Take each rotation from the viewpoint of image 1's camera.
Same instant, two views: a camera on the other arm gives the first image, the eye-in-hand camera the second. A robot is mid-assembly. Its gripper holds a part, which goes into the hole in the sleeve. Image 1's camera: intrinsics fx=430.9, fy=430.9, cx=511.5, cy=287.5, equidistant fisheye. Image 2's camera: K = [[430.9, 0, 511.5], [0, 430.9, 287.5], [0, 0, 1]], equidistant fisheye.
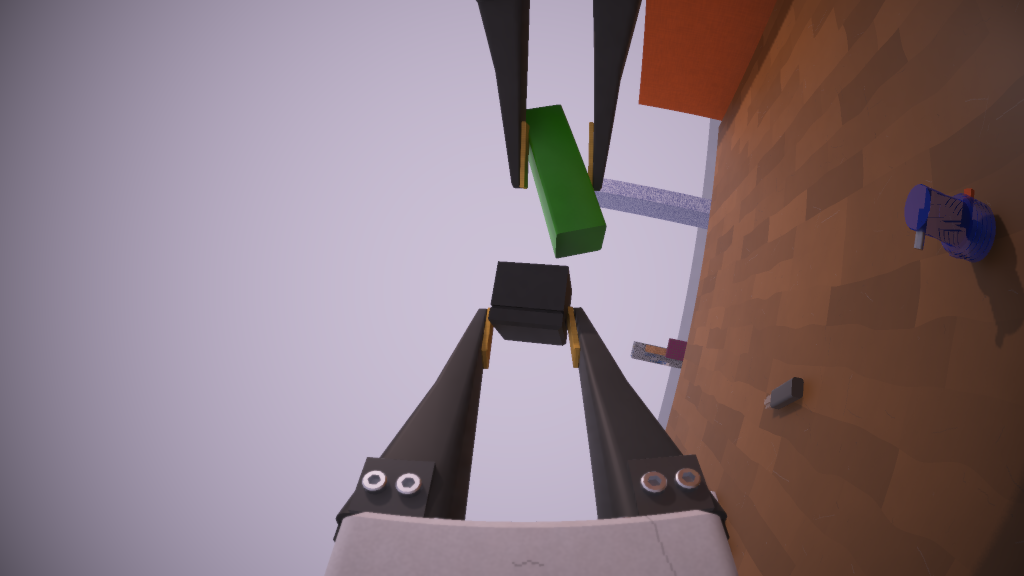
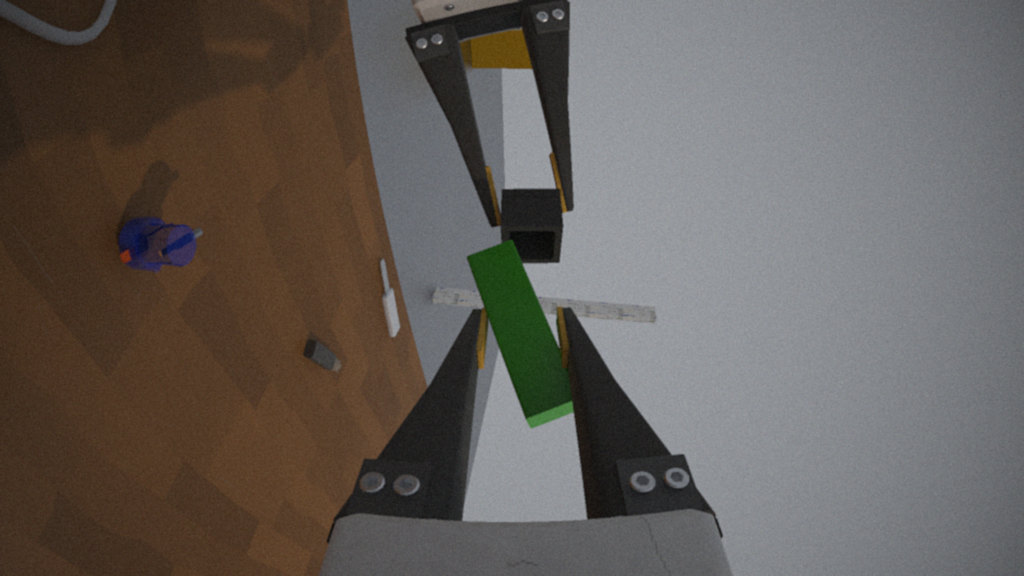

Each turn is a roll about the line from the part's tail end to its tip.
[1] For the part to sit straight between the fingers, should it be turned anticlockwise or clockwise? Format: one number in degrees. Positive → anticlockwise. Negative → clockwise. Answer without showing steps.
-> 6
